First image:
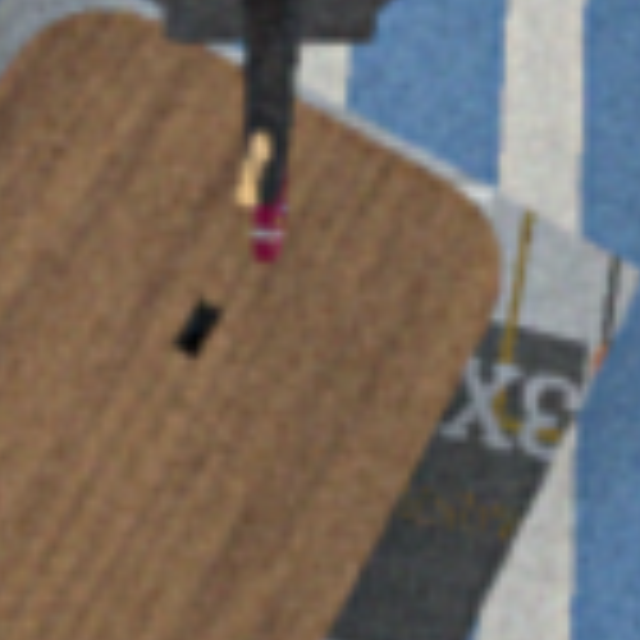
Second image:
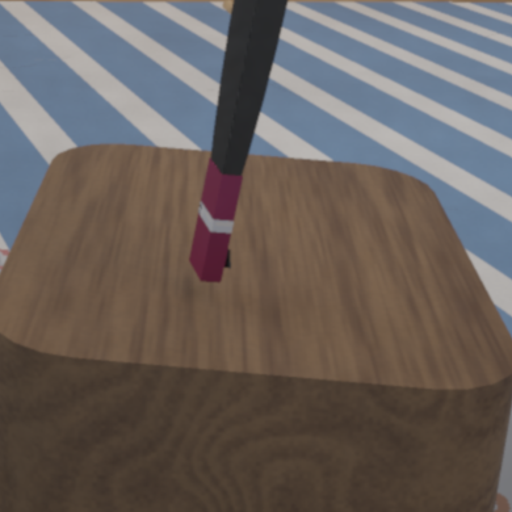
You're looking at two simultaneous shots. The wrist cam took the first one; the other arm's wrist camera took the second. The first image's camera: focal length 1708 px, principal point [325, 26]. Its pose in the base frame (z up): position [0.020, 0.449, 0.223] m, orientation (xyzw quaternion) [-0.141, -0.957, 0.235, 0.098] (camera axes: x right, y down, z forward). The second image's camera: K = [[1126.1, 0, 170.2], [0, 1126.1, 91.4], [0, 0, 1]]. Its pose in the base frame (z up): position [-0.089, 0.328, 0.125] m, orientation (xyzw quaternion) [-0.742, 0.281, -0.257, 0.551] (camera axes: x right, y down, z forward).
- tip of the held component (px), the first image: [269, 240]
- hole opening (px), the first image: [198, 328]
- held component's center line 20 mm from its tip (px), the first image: [271, 134]
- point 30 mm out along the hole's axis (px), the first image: [221, 197]
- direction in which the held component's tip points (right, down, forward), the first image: [-0.03, 0.53, 0.85]
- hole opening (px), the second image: [218, 257]
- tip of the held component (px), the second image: [204, 272]
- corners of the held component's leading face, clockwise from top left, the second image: [188, 261], [208, 262], [220, 283], [200, 282]
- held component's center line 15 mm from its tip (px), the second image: [232, 132]
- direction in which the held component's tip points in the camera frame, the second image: [-0.18, 0.95, 0.27]
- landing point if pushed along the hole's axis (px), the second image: [202, 294]
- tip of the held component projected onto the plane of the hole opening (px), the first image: [267, 249]
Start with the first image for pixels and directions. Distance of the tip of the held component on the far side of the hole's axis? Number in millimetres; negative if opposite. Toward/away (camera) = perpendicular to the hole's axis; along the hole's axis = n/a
8.7
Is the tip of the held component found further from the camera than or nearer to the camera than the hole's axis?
further
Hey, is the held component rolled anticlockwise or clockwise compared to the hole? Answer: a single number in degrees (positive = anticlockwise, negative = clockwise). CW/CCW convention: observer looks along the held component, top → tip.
16
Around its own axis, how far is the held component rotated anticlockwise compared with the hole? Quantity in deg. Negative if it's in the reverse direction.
16
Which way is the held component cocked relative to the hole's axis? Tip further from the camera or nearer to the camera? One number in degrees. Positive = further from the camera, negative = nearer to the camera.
-2
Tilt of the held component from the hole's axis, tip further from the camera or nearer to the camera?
nearer
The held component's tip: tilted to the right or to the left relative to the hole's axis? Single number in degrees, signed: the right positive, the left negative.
6
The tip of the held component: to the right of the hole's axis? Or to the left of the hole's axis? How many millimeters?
4.6 mm right
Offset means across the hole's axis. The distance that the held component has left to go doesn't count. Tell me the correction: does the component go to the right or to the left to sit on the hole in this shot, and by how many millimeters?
To the left, 4.6 millimeters
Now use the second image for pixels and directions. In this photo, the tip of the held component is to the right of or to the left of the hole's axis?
left
